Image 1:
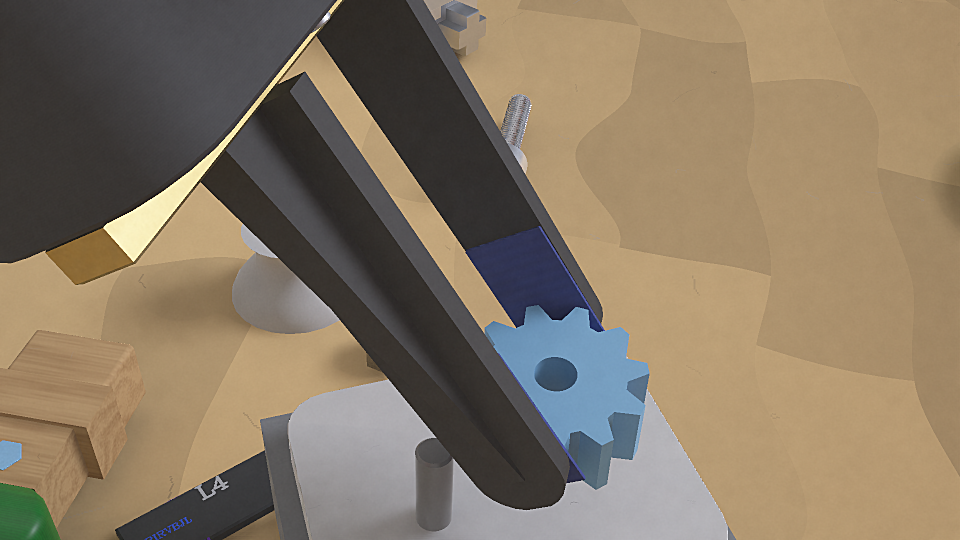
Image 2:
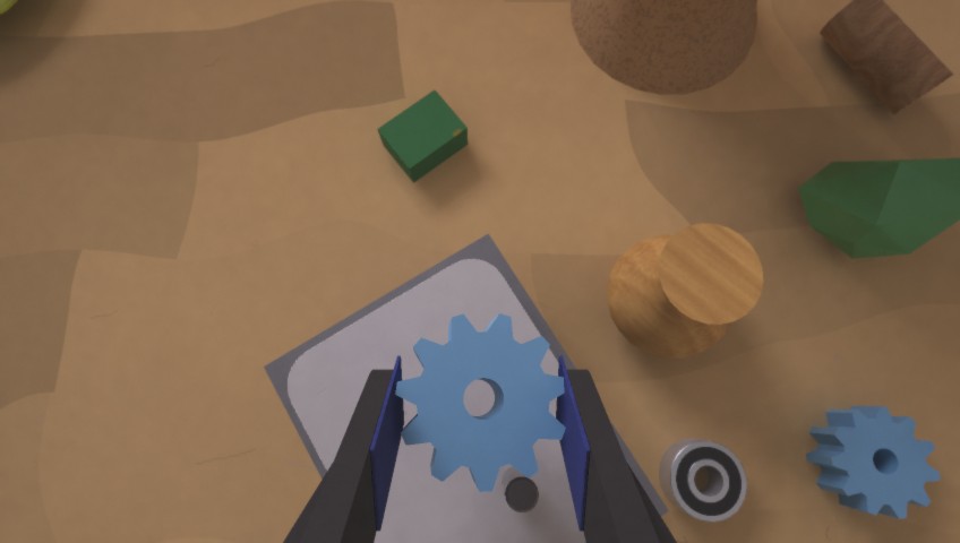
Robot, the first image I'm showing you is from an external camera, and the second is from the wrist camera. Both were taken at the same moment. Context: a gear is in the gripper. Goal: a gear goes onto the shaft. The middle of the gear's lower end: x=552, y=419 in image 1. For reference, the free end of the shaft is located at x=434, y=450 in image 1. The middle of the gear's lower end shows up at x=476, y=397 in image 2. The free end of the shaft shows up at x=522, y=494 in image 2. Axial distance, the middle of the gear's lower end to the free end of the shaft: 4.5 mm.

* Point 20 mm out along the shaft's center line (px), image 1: x=435, y=382
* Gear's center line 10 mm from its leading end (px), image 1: x=554, y=389
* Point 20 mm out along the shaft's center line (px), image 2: x=529, y=511
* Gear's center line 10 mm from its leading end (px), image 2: x=481, y=398
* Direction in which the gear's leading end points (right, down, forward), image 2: [-0.10, 0.21, 0.97]
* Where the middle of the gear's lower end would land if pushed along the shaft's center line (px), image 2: x=476, y=397
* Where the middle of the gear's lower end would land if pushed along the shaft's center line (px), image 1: x=550, y=434
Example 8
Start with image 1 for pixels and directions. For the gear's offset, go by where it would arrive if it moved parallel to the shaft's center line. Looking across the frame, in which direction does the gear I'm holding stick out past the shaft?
To the right.
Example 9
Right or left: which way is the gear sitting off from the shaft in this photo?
right
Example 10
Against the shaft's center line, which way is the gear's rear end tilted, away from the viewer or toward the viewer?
Toward
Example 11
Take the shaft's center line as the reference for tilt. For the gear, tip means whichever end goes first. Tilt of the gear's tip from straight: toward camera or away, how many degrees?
Away, 6°
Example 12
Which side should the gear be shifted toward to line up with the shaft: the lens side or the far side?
the lens side
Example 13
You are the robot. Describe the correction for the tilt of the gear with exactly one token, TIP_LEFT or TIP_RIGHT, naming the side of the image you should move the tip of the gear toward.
TIP_LEFT
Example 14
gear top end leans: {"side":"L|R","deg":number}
{"side":"L","deg":2}
